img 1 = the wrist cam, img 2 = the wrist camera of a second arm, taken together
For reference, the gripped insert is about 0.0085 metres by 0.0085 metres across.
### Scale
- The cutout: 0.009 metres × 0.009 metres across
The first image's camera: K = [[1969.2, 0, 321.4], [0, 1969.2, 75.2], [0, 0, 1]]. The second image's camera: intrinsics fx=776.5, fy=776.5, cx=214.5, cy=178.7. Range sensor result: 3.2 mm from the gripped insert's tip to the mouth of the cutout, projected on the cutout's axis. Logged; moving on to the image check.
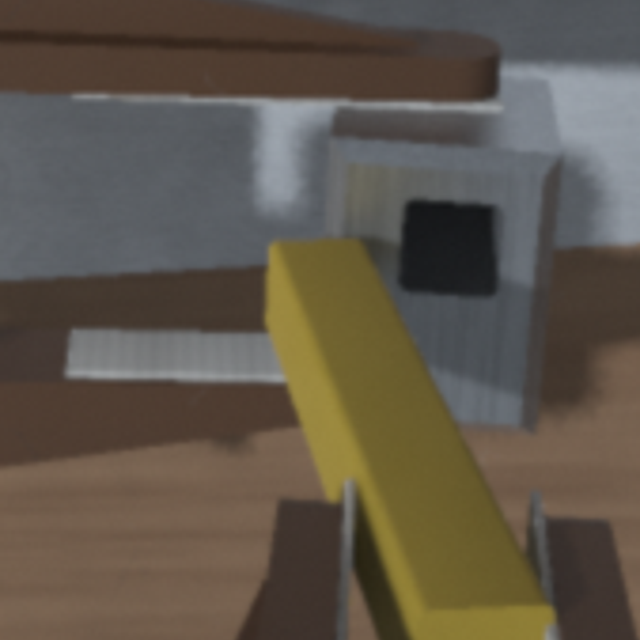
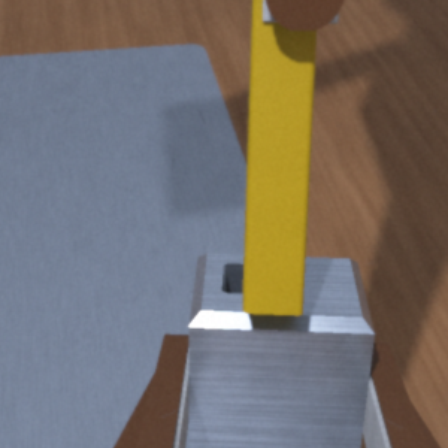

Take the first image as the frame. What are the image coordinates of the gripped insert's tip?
[315, 284]
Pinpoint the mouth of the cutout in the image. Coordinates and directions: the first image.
[451, 248]
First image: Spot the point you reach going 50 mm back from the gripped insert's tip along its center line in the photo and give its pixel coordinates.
[447, 589]
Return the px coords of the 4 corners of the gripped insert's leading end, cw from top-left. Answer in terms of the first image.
[269, 240], [365, 238], [359, 327], [265, 330]
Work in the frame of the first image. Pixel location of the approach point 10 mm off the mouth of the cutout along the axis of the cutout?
[451, 292]
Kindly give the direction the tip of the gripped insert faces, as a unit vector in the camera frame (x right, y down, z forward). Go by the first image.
[-0.17, -0.29, 0.94]
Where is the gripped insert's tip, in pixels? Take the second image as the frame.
[271, 303]
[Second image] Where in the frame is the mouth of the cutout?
[250, 278]
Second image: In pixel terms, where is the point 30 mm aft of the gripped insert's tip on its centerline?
[280, 97]
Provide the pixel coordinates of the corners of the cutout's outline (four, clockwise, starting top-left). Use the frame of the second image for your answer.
[223, 263], [277, 265], [279, 295], [221, 292]
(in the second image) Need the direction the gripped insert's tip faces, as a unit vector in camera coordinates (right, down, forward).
[-0.02, 0.98, 0.20]
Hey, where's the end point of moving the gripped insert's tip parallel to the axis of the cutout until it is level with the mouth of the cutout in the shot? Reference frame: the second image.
[270, 322]
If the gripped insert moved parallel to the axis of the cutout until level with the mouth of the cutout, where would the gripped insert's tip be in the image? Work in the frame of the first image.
[317, 270]
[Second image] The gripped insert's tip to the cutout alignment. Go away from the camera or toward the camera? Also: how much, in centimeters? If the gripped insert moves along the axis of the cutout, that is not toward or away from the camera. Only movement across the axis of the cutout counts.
Away, 1.2 cm
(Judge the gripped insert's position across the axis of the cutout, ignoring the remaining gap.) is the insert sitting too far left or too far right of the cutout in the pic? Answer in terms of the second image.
too far right
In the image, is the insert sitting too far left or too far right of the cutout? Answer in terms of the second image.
Right
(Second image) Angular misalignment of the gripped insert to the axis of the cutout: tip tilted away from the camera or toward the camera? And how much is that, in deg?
Toward, 13.1°
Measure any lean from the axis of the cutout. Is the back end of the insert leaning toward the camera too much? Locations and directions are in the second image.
No
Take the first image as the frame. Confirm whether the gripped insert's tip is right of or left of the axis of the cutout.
Left
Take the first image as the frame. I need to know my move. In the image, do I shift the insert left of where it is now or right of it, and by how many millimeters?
Right of it, 12 mm
